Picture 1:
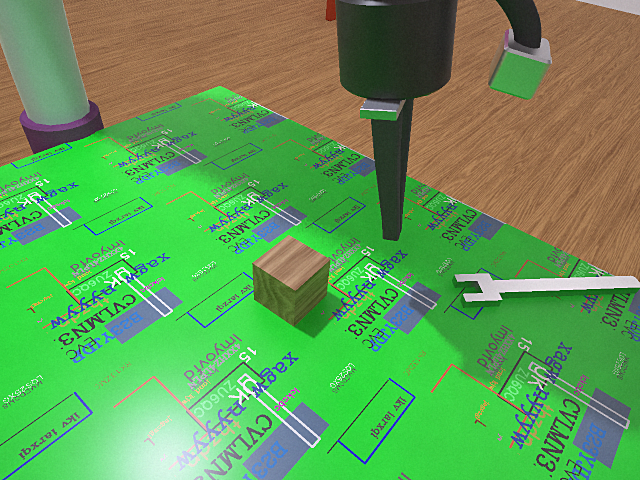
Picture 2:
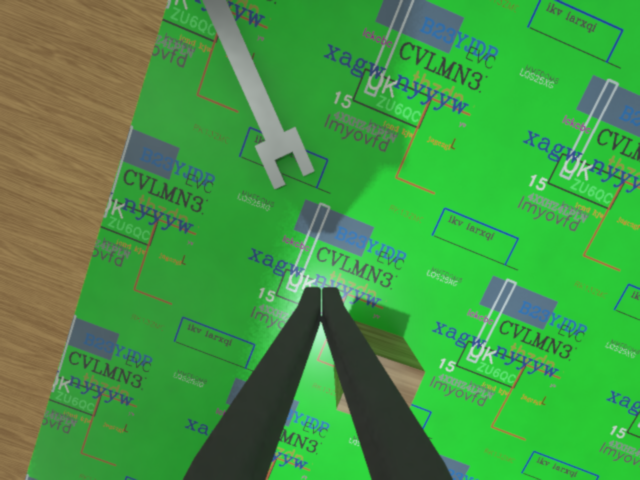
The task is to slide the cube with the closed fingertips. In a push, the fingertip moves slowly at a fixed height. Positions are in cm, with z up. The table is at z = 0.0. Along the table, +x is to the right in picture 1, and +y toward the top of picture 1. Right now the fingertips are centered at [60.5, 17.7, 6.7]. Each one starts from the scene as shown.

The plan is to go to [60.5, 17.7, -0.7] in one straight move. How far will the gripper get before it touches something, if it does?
About 6.7 cm

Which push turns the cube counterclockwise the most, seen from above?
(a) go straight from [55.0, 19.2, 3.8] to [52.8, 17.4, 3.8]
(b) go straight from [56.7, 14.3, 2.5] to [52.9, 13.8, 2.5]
(a)

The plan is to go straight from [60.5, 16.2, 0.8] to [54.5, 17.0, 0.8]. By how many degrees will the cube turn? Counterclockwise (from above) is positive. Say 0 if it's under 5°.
17

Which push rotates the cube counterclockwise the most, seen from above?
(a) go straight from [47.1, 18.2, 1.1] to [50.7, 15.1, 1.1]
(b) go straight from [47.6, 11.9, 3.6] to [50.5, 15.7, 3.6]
(a)

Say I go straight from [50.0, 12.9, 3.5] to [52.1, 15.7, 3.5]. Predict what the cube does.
It slides along with almost no turn.

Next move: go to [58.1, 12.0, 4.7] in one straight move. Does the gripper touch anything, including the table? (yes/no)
no

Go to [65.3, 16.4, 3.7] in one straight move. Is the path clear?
Yes
